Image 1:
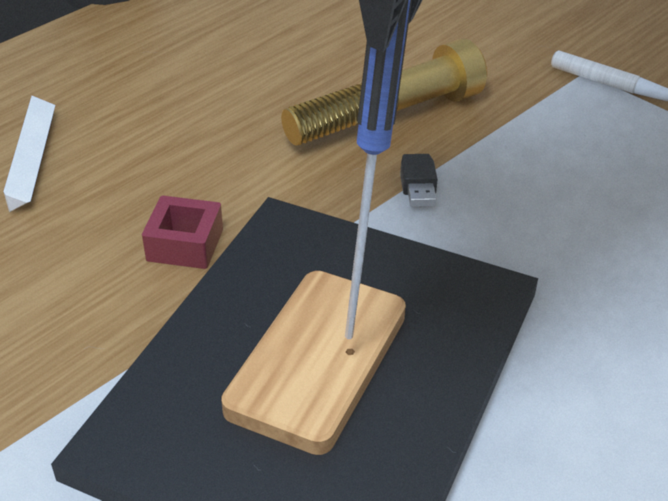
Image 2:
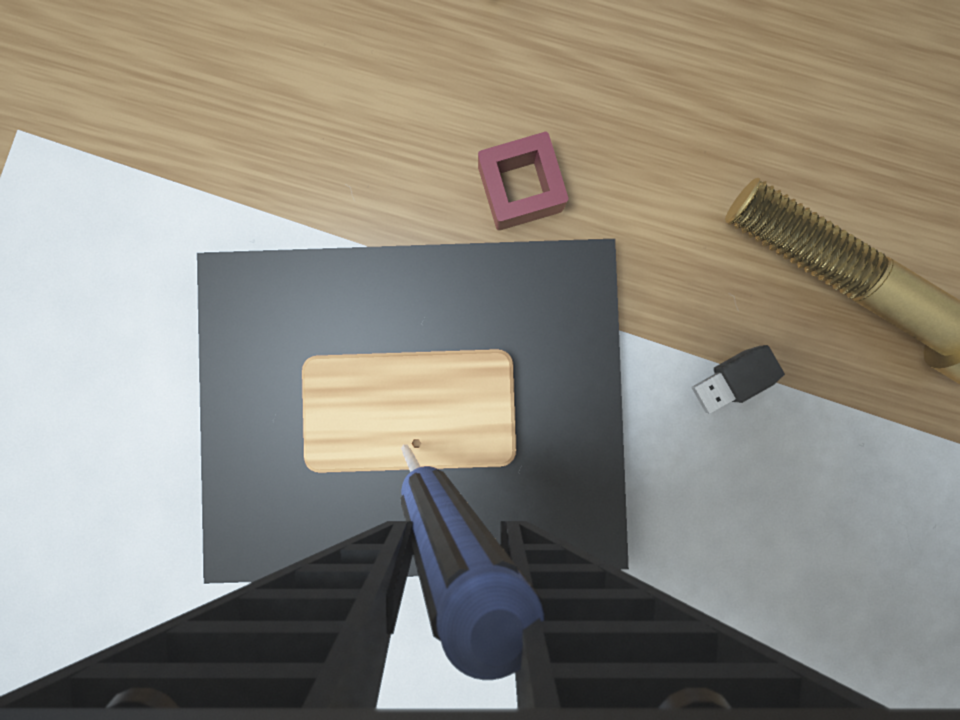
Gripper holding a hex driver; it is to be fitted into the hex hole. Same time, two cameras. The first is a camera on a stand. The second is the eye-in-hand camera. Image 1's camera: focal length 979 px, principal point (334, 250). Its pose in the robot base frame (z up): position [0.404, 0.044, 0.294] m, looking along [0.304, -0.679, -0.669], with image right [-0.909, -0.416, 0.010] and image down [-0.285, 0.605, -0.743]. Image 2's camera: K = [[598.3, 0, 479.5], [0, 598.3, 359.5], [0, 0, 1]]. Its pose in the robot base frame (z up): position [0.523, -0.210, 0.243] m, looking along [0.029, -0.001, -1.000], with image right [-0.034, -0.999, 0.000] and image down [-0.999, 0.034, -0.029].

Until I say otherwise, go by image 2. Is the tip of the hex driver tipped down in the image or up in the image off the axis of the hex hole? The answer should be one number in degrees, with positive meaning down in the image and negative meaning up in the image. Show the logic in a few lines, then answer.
Tip at (405, 448)
50 mm back along its center line: (416, 470)
If it were straight, that would be at (382, 470)
The difference has a component of 0.4 px down in the image
At about 3.71 px/mm, that's 0.4 / 3.71 = 0.1 mm
Its rear end leans asin(0.1 / 50) = 0° that way
Answer: 0
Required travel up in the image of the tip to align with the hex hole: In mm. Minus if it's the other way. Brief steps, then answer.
Tip at (405, 448), hex hole at (416, 443)
Gap along the axis ≈ 10.9 mm
Pushed straight in, it lands at (409, 444)
Its miss has a component of 1.4 px down in the image
Scale that way ≈ 2.7 px/mm
Offset = 1.4 / 2.7 = 0.5 mm
Answer: 0.5
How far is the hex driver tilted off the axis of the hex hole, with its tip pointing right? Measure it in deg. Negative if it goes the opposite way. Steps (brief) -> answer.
Tip at (405, 448)
50 mm back along its center line: (416, 470)
If it were straight, that would be at (382, 470)
The difference has a component of 33.3 px right
At about 3.69 px/mm, that's 33.3 / 3.69 = 9.0 mm
Its rear end leans asin(9.0 / 50) = 10° that way, so its tip points left
Answer: -10
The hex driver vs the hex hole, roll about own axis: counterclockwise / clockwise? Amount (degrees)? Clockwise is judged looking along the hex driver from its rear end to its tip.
Can't tell exactly from this view: probably between 24° clockwise and 4° counterclockwise. A closer look or another angle would help.
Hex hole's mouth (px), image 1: (350, 351)
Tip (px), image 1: (348, 337)
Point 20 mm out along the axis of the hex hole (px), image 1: (351, 314)
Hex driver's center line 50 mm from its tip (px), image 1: (363, 221)
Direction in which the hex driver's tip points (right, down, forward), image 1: [-0.09, 0.84, 0.54]
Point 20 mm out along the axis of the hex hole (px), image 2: (410, 449)
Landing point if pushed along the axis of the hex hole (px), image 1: (348, 357)
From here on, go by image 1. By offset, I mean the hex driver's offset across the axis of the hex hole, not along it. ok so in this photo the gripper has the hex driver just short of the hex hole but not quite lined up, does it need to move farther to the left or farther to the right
farther to the right
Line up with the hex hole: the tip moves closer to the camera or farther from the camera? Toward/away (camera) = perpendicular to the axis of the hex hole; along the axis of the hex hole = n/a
Farther
